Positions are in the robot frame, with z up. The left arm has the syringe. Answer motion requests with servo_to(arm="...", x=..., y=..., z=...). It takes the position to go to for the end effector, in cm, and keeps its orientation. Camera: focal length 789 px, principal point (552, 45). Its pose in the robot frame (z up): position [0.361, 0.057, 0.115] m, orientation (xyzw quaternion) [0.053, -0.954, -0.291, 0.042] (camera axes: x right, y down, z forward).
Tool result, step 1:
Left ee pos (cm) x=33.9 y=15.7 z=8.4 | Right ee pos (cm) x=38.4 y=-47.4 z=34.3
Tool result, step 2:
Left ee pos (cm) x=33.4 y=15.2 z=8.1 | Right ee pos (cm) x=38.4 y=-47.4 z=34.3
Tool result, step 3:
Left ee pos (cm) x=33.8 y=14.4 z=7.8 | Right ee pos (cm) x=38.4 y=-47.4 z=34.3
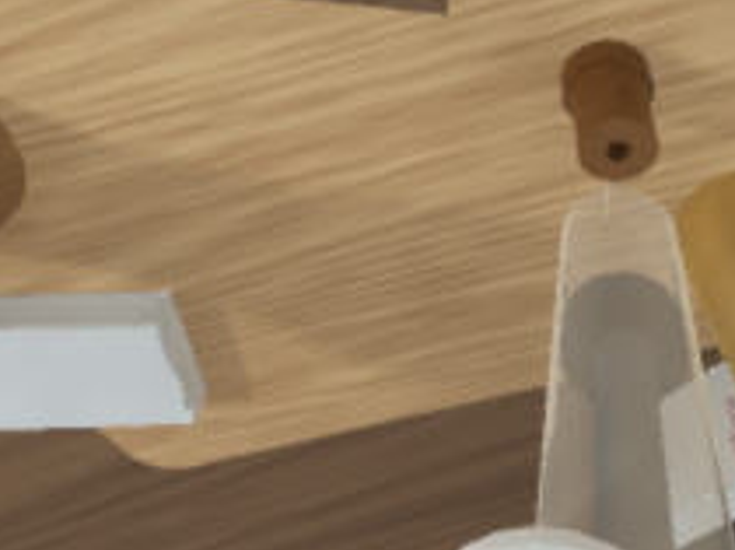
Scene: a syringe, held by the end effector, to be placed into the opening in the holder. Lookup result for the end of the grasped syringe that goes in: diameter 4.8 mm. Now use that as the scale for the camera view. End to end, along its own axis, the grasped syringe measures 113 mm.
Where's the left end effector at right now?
x=33.8 y=14.4 z=7.8
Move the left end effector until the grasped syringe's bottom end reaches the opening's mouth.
servo_to(arm="left", x=33.7, y=14.1, z=7.0)
